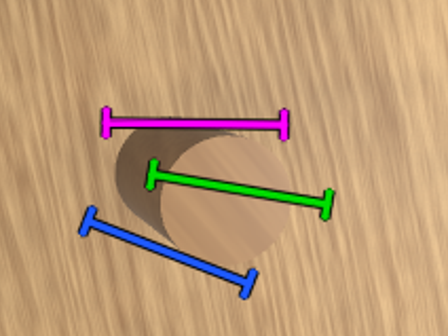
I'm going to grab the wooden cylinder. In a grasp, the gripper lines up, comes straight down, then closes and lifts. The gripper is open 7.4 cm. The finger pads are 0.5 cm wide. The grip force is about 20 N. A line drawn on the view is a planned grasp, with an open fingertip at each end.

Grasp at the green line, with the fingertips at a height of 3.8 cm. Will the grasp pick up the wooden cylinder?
No.
